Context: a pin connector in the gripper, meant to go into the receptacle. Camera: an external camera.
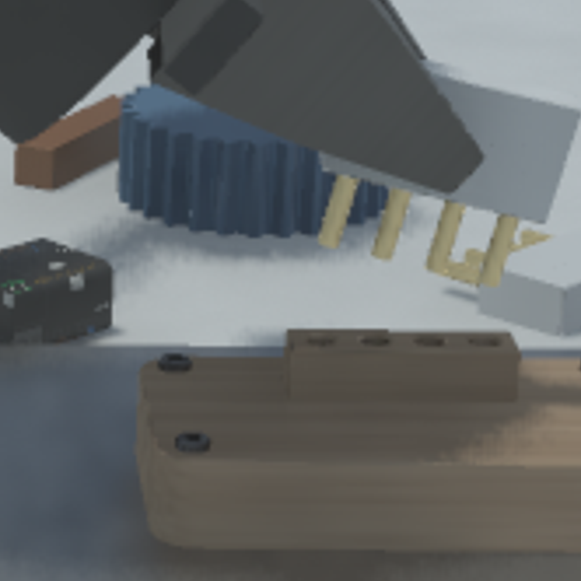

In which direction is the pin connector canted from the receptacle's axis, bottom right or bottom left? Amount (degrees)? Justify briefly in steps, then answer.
Bottom at [407, 263]
20 mm back along its center line: [448, 134]
If it were straight, that would be at [418, 132]
The difference has a component of 30.2 px right
At about 7.09 px/mm, that's 30.2 / 7.09 = 4.3 mm
Its upper end leans asin(4.3 / 20) = 12° that way, so its bottom points left
Answer: left, 12°
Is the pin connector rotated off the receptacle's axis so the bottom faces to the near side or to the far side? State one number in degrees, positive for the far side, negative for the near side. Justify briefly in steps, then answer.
If it were straight, the pin connector would be seen about 71° from end-on
It's seen about 76° from end-on
Its upper end leans 76 - 71 = 5° to the far side, so its bottom points to the near side
Answer: -5
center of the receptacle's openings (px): [402, 339]
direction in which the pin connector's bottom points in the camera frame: [-0.21, 0.90, 0.37]
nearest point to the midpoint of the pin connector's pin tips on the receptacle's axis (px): [408, 263]
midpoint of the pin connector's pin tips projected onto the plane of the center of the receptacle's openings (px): [401, 339]
